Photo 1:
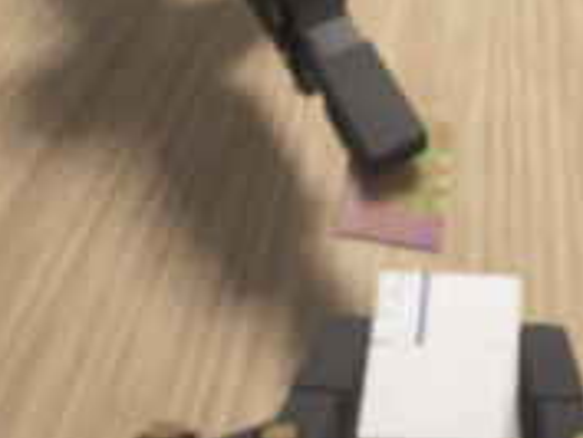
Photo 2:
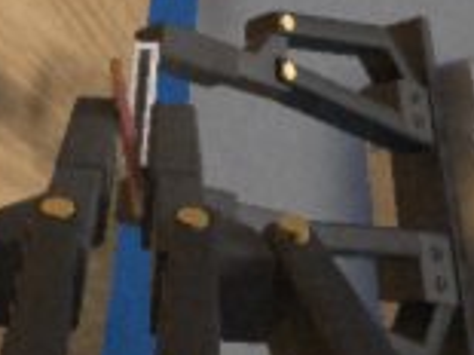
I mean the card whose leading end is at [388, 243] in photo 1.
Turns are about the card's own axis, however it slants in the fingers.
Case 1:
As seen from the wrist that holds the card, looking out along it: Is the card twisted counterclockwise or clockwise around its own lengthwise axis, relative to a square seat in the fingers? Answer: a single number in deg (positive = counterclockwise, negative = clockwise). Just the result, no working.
19
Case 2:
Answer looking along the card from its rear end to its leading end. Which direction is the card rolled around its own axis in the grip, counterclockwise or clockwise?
Counterclockwise
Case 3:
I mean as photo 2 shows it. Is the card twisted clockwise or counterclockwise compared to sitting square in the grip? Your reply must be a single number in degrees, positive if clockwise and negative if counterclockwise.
-19
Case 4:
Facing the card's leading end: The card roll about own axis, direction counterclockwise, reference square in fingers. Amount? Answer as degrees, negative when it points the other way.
-19
